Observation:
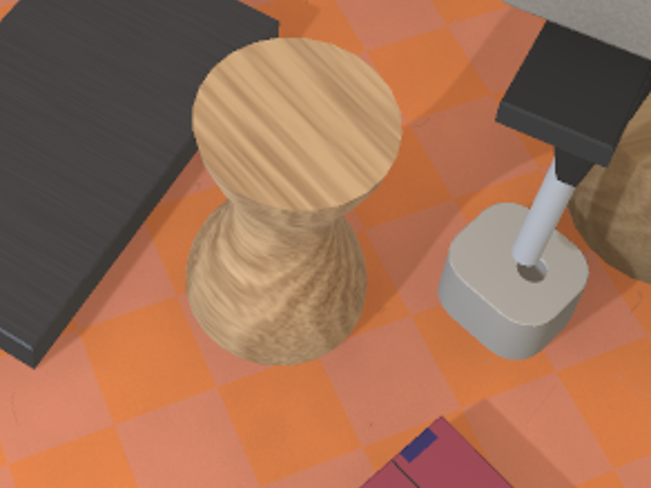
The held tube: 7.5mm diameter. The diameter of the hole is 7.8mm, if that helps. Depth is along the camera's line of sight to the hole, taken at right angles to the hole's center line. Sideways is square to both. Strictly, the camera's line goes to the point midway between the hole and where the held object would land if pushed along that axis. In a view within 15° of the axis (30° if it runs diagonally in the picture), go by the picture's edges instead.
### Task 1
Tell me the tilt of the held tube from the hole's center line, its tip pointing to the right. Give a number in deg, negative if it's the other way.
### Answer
-3
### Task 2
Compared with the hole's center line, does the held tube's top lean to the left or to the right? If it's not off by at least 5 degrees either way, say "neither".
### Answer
neither
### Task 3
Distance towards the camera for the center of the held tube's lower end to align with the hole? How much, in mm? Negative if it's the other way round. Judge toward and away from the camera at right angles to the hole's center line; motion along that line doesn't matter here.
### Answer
-3.7
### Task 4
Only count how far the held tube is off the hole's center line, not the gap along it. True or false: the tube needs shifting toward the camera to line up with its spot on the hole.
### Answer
False
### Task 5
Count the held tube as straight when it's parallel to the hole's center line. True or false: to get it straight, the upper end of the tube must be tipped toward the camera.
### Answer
True
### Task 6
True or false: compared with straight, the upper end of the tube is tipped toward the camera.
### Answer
False
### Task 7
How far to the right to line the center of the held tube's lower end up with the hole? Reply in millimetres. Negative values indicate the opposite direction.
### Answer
3.0
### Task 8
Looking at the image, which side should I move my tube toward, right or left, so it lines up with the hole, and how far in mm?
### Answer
Right, 3.0 mm
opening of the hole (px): [532, 268]
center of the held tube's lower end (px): [525, 253]
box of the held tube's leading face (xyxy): [511, 241, 539, 266]
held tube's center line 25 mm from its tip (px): [553, 196]
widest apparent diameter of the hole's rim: 30 px
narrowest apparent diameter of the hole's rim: 24 px
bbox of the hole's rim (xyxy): [518, 255, 547, 281]
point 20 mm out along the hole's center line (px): [547, 229]
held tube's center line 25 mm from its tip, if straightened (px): [544, 203]
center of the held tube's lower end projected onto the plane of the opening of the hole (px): [517, 274]
